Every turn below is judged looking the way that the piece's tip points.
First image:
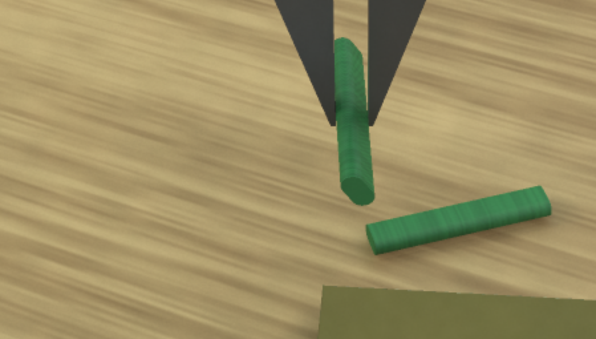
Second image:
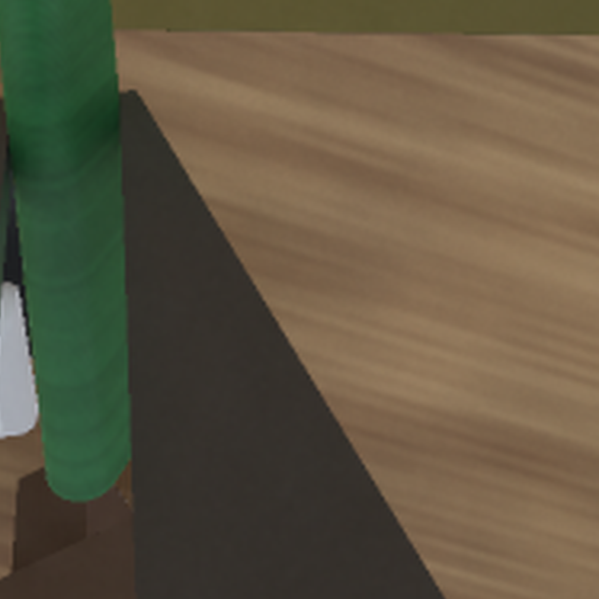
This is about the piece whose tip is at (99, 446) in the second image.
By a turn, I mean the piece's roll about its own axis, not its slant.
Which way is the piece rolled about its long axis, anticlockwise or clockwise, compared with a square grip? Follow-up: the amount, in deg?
Clockwise, 32 degrees
